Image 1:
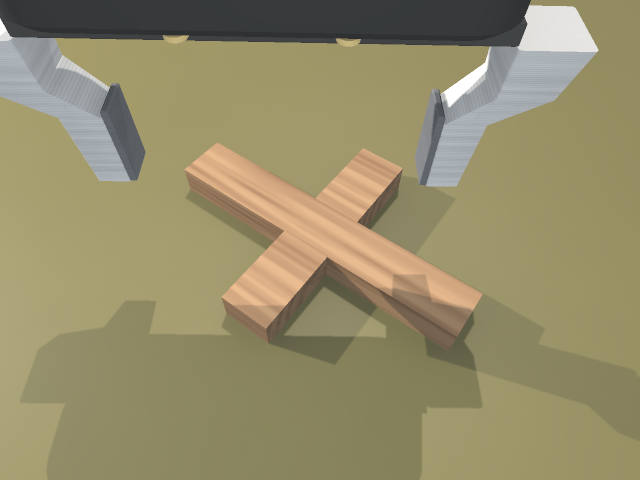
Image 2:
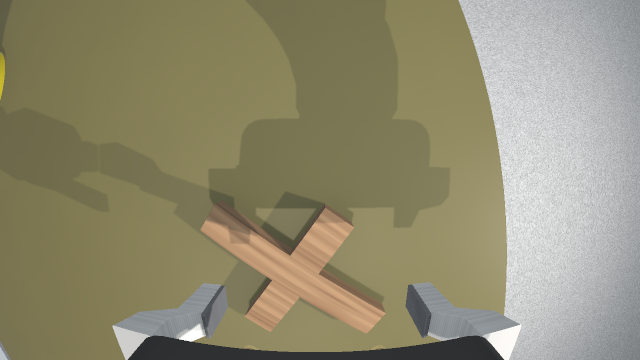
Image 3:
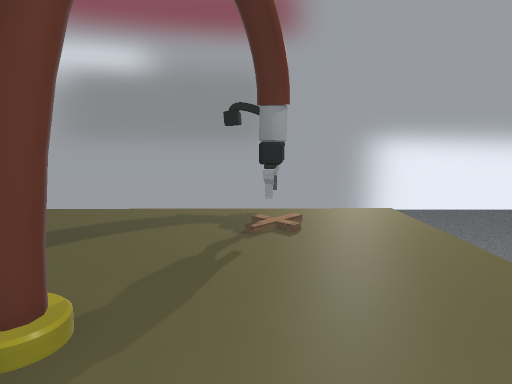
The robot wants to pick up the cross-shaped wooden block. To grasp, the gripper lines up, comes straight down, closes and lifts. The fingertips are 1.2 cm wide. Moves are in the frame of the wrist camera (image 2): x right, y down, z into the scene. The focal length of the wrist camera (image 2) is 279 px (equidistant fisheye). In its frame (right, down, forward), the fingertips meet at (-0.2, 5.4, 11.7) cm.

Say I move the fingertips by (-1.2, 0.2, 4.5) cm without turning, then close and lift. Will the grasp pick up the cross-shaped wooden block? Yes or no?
Yes

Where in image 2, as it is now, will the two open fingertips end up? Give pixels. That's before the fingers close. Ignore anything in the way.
(232, 269) and (366, 270)

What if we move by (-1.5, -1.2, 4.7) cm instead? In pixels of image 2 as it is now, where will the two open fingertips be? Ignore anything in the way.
(227, 246) and (361, 247)

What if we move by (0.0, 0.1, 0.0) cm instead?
(227, 298) and (406, 298)

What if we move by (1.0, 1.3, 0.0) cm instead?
(249, 322) and (423, 317)
